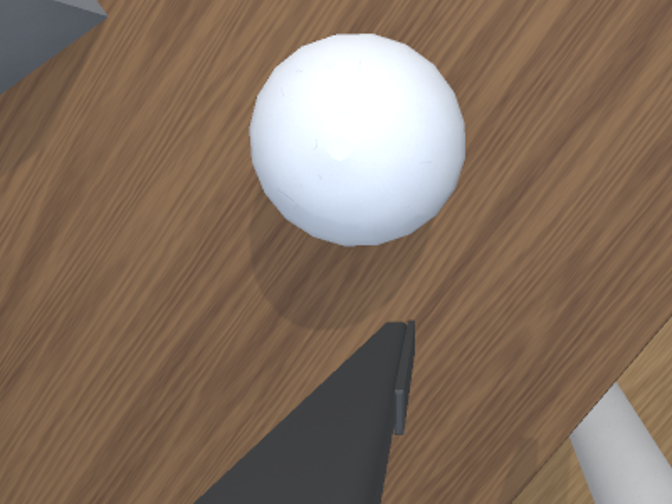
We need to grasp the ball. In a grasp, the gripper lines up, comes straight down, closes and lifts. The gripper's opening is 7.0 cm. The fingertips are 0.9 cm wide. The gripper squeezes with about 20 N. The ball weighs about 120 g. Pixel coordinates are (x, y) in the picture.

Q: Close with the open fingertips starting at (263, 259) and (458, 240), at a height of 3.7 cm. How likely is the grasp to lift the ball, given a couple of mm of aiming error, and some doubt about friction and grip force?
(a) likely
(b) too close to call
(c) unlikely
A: c
